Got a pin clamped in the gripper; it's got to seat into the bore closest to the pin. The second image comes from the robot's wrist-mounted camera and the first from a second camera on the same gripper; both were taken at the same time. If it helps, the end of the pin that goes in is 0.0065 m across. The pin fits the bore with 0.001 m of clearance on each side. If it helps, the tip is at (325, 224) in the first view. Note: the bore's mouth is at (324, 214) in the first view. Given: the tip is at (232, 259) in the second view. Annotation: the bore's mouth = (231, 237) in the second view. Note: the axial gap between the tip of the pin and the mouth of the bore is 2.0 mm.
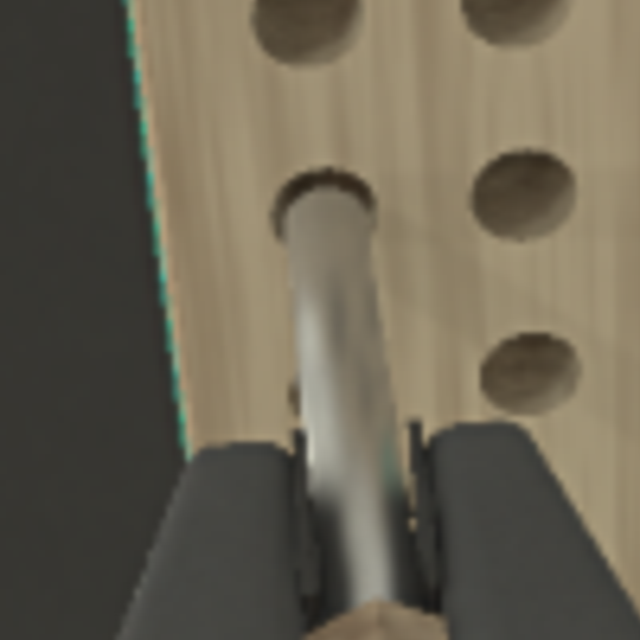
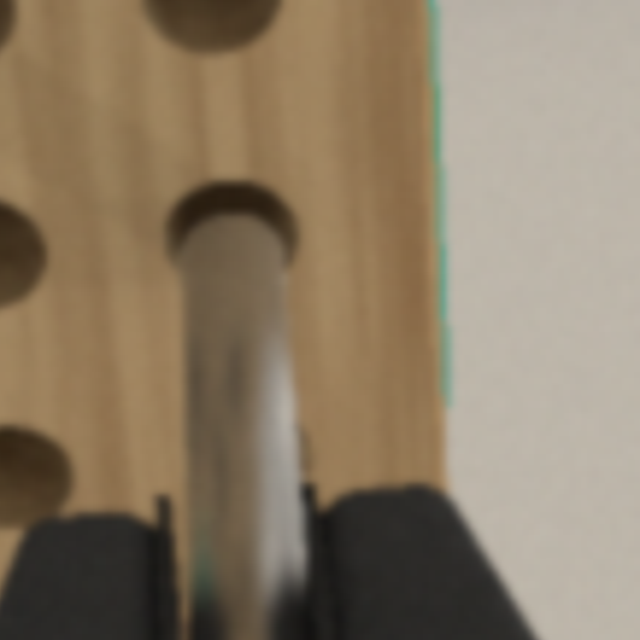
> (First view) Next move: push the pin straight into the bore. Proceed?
Yes. It's lined up and straight, so push it straight in.
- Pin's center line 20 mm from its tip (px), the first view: (344, 374)
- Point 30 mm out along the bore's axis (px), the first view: (353, 445)
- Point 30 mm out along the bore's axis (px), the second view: (244, 524)
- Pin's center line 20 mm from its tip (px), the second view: (241, 444)
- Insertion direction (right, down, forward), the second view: [-0.08, -0.54, 0.84]
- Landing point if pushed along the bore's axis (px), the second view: (231, 242)
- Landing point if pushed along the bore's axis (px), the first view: (324, 211)
